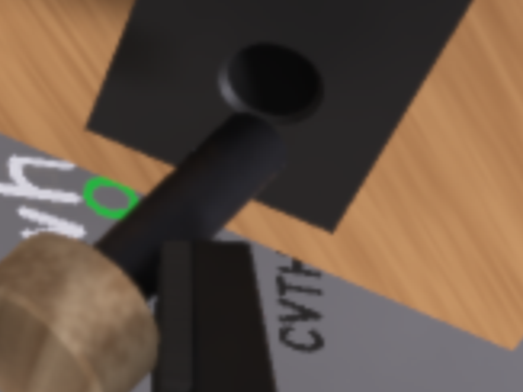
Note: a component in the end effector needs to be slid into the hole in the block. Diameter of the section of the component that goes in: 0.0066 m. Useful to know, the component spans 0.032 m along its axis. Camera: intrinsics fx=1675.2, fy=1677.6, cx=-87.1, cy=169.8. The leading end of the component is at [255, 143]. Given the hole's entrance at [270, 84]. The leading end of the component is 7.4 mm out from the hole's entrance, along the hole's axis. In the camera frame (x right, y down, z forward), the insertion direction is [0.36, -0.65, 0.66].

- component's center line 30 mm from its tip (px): [38, 351]
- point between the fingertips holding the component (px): [65, 279]
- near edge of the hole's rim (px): [282, 51]
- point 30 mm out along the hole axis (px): [186, 320]
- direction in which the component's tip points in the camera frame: [0.67, -0.56, 0.48]
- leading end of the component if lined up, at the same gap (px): [252, 136]
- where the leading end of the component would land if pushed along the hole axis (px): [274, 91]

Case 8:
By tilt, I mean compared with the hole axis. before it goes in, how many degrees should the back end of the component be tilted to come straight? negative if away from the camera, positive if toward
+6°

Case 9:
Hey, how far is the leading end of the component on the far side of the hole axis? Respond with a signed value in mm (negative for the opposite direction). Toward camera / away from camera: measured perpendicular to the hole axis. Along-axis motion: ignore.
+0.6

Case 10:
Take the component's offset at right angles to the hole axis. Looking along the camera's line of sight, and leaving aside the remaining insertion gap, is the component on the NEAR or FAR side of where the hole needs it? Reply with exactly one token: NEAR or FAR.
FAR
